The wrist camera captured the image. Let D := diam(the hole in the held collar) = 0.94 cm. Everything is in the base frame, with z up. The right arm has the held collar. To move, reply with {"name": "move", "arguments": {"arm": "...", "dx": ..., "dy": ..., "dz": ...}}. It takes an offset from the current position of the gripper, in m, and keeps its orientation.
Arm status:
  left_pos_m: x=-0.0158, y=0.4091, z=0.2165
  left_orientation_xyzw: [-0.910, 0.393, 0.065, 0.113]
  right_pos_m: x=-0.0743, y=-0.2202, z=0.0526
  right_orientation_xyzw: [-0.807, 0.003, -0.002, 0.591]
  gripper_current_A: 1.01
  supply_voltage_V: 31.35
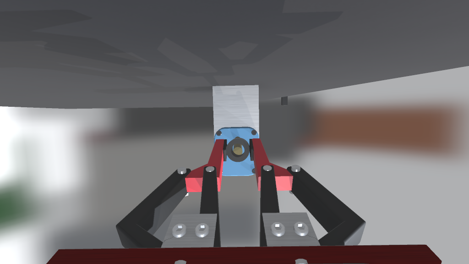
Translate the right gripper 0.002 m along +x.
{"name": "move", "arguments": {"arm": "right", "dx": 0.0020, "dy": 0.0000, "dz": 0.0000}}
